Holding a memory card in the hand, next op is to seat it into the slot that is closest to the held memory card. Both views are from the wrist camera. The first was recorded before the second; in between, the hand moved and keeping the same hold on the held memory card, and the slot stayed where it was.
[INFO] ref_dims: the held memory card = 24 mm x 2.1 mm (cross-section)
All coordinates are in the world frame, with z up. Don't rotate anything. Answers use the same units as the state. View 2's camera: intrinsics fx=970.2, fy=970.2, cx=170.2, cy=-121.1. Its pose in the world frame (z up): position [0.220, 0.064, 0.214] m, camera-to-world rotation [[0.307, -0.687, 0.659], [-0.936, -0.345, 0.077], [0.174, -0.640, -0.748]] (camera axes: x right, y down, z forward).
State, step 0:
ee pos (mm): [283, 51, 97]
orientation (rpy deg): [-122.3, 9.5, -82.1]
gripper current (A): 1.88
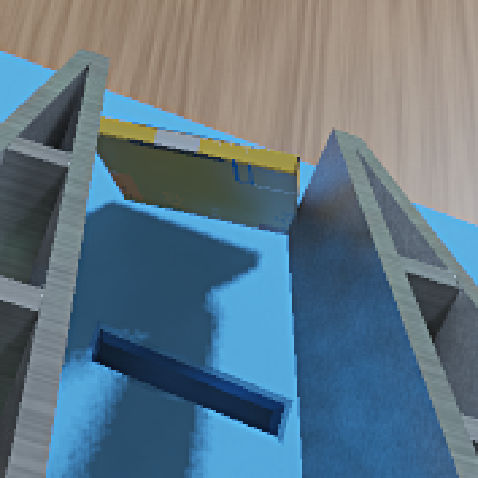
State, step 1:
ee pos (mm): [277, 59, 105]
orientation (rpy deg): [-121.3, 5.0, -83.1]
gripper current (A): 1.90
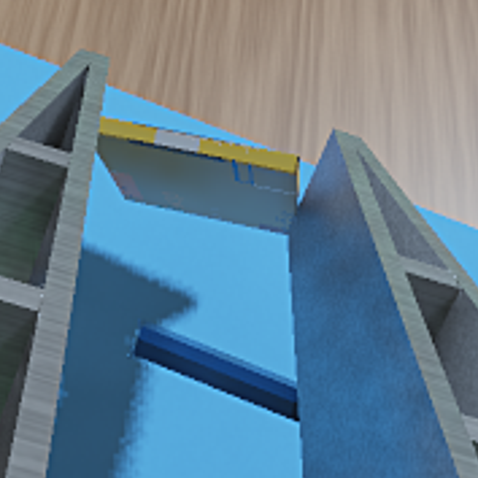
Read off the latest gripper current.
1.90 A

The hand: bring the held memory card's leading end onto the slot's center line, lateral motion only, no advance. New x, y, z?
[261, 49, 102]
